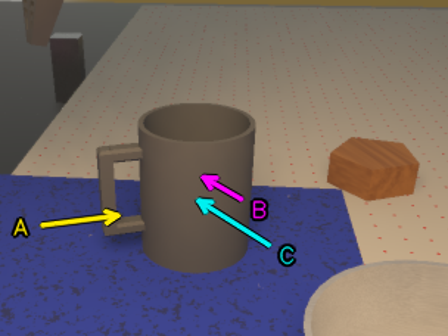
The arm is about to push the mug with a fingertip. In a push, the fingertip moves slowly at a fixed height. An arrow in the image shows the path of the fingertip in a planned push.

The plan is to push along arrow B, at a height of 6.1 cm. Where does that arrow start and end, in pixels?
From [241, 199] to [203, 177]

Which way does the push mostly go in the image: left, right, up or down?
left

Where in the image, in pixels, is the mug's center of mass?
[187, 195]

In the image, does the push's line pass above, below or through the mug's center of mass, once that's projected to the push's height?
Through it

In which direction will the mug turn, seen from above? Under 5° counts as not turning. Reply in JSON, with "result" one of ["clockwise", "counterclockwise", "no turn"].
{"result": "no turn"}
